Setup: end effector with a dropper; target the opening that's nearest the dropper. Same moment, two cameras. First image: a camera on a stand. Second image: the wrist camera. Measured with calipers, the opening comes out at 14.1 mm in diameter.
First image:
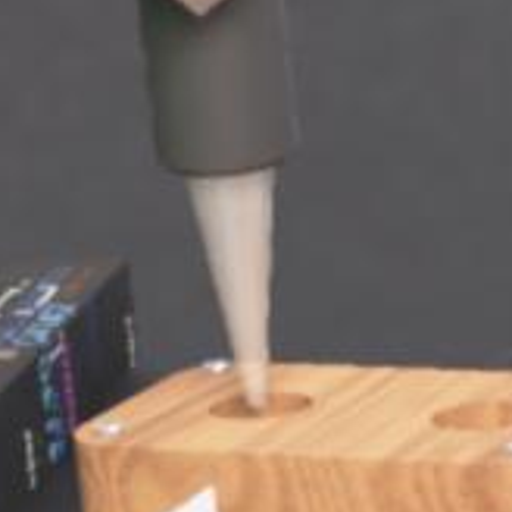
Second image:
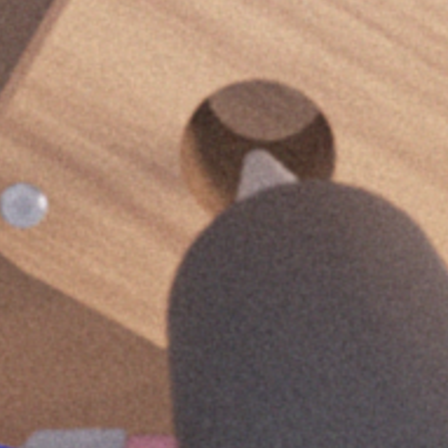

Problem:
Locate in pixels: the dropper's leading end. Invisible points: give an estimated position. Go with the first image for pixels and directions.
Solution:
[255, 403]
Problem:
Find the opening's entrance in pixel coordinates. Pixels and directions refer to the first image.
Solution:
[260, 405]
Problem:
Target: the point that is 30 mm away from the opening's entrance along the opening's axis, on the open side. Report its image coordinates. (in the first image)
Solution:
[240, 185]
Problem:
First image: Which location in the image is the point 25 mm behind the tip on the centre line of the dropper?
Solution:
[235, 227]
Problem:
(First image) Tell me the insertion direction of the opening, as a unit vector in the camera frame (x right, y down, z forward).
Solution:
[0.07, 0.95, 0.30]
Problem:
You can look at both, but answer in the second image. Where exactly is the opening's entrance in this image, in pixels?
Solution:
[258, 155]
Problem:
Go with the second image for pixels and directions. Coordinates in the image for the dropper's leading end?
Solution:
[258, 163]
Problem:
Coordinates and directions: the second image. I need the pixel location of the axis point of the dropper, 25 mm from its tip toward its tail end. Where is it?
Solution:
[290, 260]
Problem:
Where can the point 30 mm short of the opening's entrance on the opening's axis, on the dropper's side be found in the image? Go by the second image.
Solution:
[245, 264]
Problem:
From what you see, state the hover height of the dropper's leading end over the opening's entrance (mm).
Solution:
0 mm
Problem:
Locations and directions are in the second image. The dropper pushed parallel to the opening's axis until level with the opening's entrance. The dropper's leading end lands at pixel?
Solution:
[258, 162]
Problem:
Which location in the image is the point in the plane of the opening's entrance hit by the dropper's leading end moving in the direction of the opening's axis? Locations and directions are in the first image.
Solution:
[256, 406]
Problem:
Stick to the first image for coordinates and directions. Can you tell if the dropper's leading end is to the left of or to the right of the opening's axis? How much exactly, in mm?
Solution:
Left, 1 mm
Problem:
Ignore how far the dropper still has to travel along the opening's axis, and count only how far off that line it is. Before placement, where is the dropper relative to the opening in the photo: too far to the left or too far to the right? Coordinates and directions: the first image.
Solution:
It's too far to the left.
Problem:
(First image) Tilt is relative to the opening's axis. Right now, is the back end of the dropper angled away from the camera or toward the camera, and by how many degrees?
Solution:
Toward the camera, 7 degrees
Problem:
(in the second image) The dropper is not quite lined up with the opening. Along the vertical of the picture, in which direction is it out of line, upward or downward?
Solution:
Downward
